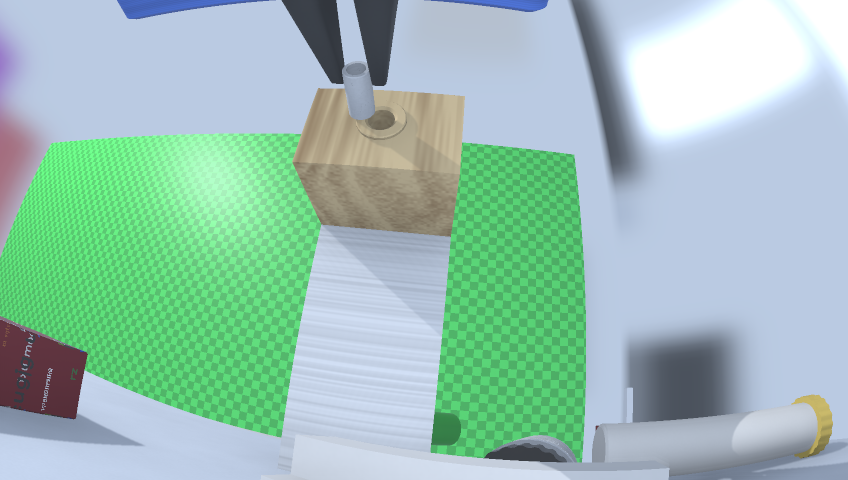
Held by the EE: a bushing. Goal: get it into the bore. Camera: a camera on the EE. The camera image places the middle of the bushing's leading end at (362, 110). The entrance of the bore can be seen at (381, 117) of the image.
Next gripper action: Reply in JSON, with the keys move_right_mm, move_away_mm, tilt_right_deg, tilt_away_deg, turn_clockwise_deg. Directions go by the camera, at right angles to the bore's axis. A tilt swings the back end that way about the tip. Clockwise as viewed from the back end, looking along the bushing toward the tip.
{"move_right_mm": 6.4, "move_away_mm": -4.5, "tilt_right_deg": -1, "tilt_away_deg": -3, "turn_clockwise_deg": 0}
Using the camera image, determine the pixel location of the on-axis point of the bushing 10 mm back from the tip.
(359, 90)
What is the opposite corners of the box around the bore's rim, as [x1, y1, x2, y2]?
[367, 108, 394, 128]
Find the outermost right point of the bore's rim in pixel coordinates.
(394, 115)
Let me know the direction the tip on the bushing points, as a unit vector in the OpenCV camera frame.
[-0.01, 0.47, 0.88]
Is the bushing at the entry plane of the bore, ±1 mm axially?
yes
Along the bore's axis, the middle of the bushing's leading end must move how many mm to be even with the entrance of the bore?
0.4 mm
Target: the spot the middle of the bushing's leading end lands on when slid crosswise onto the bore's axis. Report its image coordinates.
(381, 117)
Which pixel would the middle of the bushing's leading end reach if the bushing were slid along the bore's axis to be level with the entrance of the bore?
(362, 111)
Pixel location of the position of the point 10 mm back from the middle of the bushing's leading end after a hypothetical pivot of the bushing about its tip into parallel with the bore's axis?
(358, 91)
